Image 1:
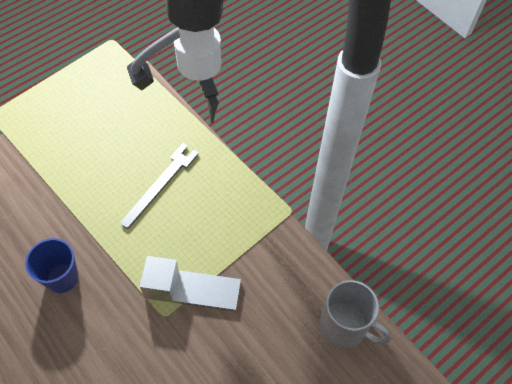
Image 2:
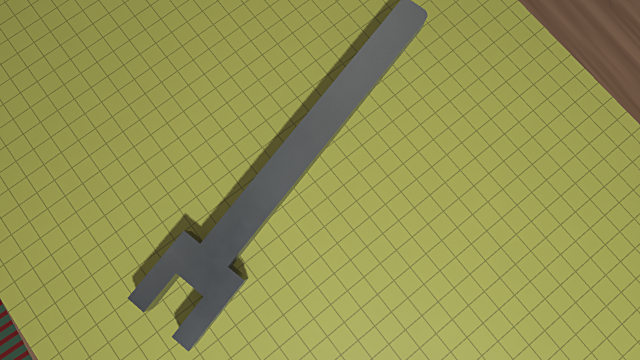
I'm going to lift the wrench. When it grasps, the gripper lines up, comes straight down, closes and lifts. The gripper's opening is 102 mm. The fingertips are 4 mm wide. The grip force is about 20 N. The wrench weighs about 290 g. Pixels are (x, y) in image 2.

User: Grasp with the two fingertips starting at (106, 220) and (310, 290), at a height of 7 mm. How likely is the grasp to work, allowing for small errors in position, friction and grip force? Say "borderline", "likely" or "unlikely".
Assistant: borderline
